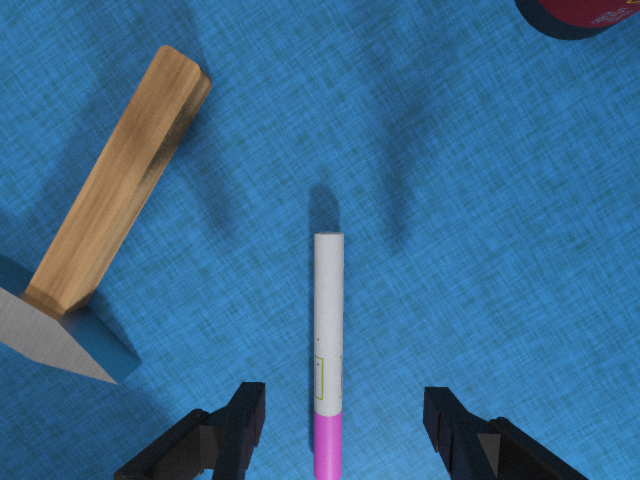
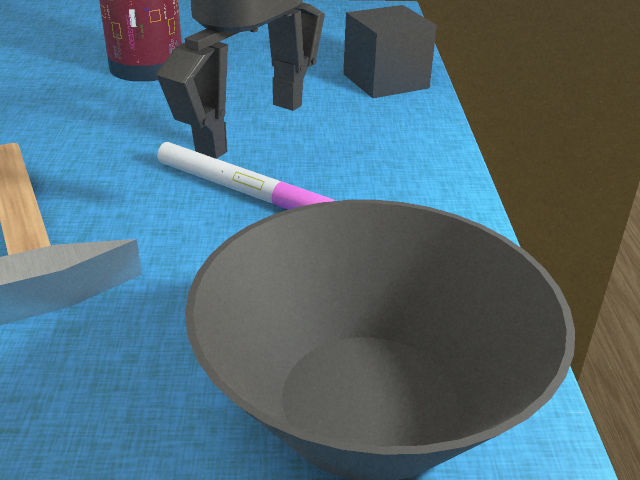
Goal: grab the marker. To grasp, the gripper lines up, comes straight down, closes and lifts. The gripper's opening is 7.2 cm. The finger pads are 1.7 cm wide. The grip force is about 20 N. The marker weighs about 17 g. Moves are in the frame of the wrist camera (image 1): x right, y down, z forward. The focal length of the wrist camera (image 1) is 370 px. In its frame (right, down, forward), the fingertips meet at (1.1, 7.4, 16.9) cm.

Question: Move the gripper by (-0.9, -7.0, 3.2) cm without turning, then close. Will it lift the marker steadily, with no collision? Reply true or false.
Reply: true
